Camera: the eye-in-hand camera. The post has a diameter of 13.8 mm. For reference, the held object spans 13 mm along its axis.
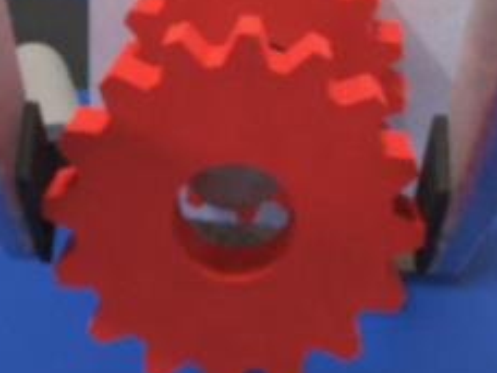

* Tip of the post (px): (232, 164)
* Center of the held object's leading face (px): (236, 193)
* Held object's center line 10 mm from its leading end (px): (234, 215)
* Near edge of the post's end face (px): (247, 118)
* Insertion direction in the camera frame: [0.08, -0.39, 0.92]
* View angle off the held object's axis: 16.6°
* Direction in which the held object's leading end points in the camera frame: [0.00, -0.31, 0.95]
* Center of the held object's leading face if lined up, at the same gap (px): (230, 172)
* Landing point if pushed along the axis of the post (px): (239, 185)
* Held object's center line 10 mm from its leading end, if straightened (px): (228, 222)

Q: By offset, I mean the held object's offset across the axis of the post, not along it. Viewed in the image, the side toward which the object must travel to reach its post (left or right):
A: Left

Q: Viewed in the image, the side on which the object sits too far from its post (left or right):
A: Right

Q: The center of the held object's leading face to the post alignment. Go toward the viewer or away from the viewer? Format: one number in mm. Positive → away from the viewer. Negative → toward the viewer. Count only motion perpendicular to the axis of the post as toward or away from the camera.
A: -2.6

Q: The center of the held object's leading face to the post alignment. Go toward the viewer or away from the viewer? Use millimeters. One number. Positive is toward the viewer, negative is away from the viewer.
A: 2.6

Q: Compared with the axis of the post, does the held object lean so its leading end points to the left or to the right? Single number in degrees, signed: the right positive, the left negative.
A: -3.0

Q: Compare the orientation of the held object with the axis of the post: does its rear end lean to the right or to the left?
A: Right

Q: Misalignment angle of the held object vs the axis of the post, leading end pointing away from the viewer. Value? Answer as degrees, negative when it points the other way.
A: 6.2

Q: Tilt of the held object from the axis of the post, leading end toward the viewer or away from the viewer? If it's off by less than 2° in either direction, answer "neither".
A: Away
